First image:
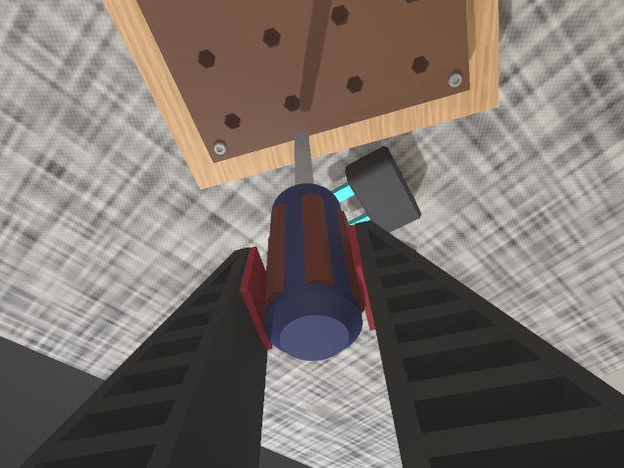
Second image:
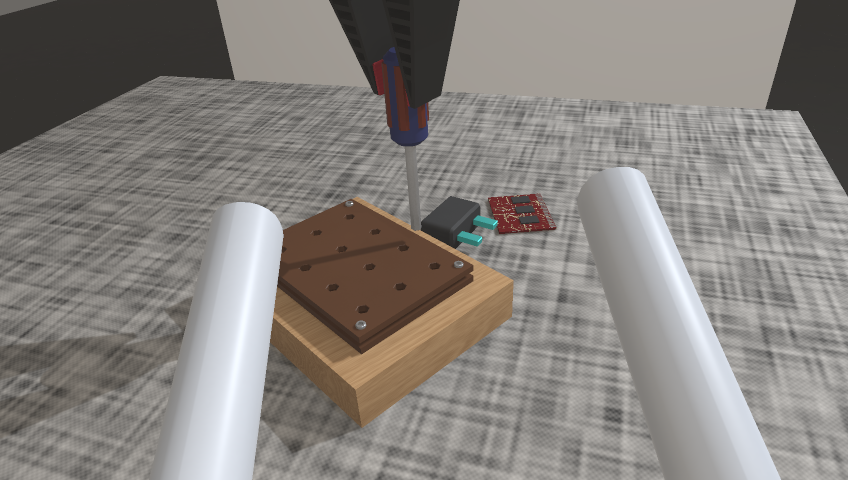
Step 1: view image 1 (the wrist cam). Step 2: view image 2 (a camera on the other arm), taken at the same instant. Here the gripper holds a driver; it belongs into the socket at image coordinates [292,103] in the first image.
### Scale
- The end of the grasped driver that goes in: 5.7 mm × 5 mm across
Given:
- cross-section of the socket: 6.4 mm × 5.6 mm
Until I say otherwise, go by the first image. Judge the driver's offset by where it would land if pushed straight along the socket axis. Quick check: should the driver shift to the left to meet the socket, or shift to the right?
It should shift to the left.
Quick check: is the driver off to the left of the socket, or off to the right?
It's off to the right.
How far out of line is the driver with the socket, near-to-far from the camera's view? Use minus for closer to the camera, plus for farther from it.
+10.2 mm
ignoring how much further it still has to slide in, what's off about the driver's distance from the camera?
it's too far
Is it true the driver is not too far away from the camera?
No
